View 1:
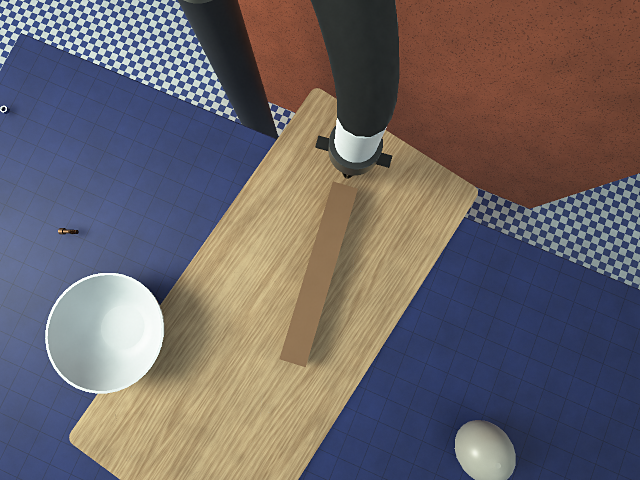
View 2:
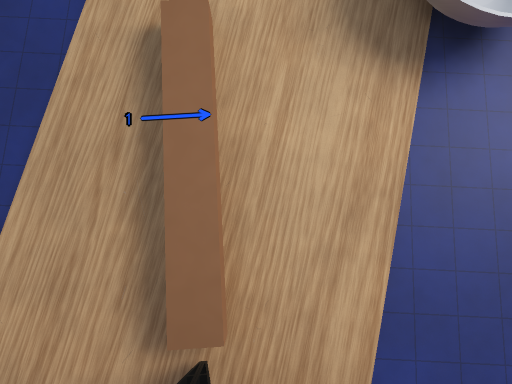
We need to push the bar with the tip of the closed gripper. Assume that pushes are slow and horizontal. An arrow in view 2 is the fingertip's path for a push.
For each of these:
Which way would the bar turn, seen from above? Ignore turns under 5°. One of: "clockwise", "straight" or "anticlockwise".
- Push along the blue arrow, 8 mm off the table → clockwise
